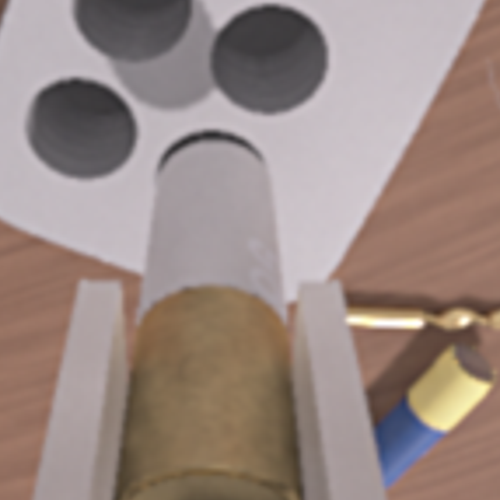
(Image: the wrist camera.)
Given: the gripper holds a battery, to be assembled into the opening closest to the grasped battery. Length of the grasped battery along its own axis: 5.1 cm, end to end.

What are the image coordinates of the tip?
[214, 191]

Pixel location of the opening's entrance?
[212, 179]

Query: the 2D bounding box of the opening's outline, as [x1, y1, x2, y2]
[155, 129, 268, 226]

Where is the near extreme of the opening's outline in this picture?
[212, 129]

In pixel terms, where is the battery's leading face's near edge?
[214, 139]

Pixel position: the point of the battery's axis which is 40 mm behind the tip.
[210, 433]

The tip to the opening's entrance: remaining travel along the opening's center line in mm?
12.0 mm

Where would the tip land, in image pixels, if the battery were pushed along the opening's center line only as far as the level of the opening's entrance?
[214, 145]

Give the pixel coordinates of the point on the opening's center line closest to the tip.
[211, 227]

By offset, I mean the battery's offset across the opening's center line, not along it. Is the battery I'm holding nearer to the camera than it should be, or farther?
It's nearer than it should be.

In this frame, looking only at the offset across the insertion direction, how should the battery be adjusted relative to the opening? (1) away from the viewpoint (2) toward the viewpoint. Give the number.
1

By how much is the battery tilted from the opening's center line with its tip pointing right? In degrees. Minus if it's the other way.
+1

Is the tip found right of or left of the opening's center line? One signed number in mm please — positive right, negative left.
+0.3

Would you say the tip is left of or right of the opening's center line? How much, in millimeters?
right, 0.3 mm
